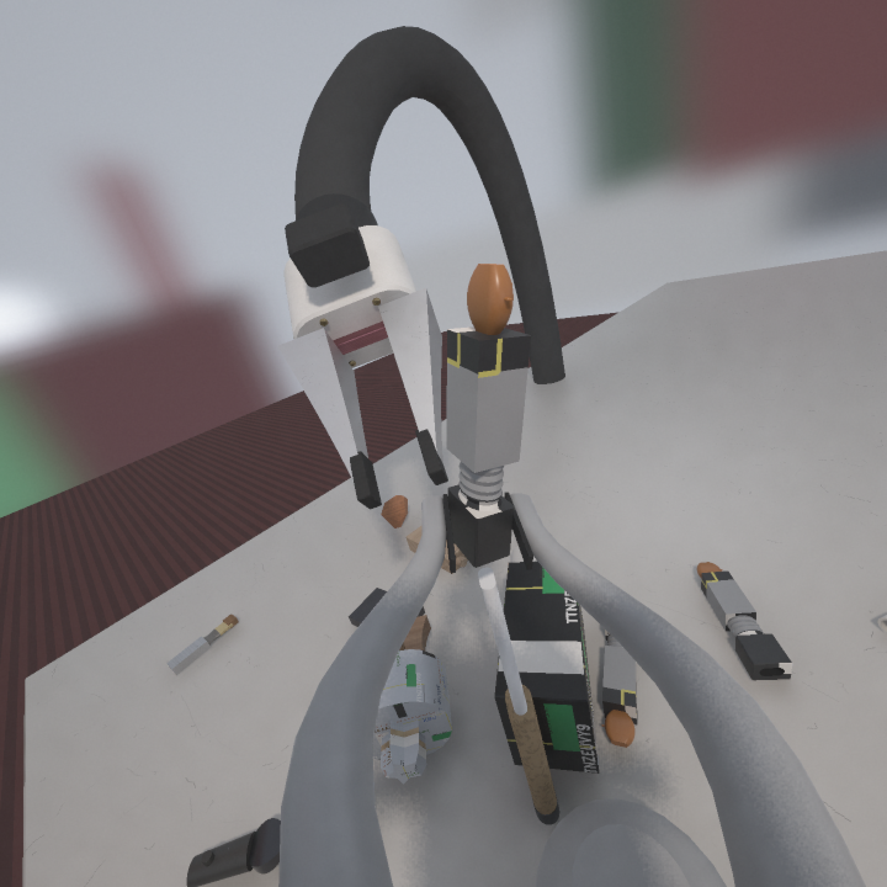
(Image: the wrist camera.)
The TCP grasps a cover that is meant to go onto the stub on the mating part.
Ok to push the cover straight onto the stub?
No. Swing the cover's tail end 14 deg left and 3 deg to the far side, pivoting on its lower end. Twist it 23 deg clockwise, as seen from its tail end. Move the cover 0.28 cm to the far side. Then push it straight on.

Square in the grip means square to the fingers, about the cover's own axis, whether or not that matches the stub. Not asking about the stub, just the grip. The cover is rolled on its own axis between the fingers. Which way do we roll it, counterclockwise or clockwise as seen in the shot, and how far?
Clockwise, 23°

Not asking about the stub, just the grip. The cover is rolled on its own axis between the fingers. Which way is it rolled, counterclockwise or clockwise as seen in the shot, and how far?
Counterclockwise, 23°

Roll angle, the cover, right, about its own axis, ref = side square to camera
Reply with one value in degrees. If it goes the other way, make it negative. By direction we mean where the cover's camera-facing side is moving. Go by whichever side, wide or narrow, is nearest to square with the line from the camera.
33

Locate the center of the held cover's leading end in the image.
(477, 544)

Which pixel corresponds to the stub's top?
(486, 578)

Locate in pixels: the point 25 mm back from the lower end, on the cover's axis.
(480, 477)

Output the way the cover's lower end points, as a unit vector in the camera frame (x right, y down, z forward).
[0.00, 0.90, 0.43]

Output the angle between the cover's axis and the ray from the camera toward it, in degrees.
51 deg

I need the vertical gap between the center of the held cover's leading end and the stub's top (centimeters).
1.67 cm

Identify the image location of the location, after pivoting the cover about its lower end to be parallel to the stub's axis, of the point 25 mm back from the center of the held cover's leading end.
(460, 478)

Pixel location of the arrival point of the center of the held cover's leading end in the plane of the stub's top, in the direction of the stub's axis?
(487, 583)

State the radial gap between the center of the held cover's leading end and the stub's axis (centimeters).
0.28 cm
